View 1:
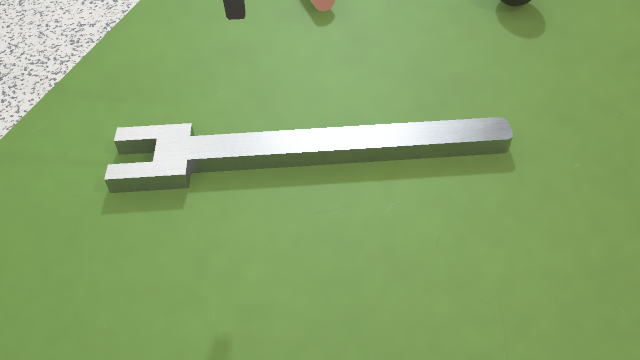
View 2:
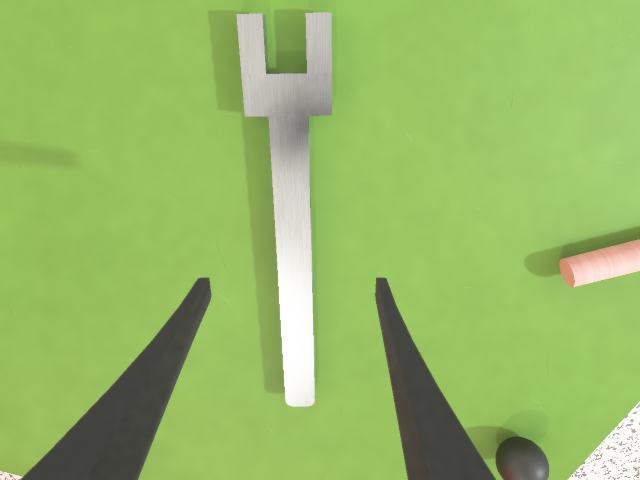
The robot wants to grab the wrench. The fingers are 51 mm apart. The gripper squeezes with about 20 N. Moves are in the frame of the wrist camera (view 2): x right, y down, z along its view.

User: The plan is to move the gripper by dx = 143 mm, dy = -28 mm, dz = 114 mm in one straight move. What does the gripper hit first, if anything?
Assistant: The table

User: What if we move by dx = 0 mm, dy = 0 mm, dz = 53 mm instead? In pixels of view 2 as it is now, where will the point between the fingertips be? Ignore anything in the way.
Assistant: (300, 273)

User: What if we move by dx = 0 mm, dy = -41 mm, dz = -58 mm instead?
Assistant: (271, 85)

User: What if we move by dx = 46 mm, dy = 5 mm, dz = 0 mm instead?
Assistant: (441, 301)

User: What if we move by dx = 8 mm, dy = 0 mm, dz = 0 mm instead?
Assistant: (319, 286)

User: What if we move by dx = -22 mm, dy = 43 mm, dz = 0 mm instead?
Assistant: (223, 426)

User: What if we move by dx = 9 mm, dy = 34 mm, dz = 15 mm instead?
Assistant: (321, 379)

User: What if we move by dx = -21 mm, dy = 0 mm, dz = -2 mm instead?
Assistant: (223, 287)
